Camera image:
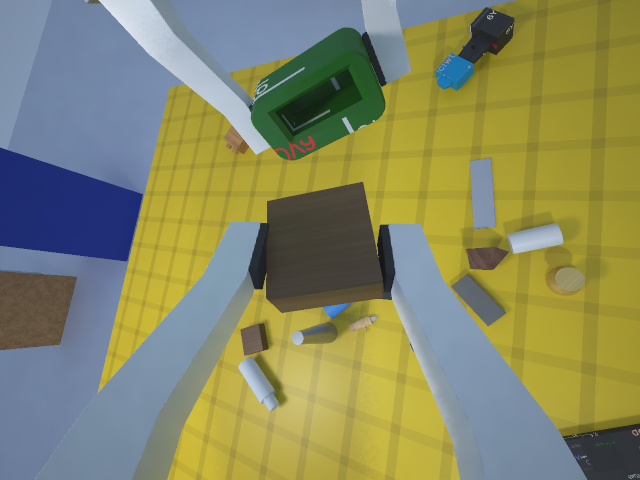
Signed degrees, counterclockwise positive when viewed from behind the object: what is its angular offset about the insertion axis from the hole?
-18
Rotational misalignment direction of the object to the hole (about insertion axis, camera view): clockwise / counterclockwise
clockwise
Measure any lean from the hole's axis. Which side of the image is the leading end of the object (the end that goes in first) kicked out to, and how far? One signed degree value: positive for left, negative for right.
3°
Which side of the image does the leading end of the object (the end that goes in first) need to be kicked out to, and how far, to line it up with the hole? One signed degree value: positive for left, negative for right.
-3°
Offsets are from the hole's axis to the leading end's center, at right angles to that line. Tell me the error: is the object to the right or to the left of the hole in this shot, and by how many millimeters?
To the left, 1.5 millimeters
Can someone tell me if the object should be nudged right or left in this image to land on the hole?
It should be nudged right.
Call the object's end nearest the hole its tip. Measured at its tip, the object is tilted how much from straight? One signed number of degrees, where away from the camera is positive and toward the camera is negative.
-5°
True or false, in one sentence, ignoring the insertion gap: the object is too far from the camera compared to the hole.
True, it is too far from the camera.
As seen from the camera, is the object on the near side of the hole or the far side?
far
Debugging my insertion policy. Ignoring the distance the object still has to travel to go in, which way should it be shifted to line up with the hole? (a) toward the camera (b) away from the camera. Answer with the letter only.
a
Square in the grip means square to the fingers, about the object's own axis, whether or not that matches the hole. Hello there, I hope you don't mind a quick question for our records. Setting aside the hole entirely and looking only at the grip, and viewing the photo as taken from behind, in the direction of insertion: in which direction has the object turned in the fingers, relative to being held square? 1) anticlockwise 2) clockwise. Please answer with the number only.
1
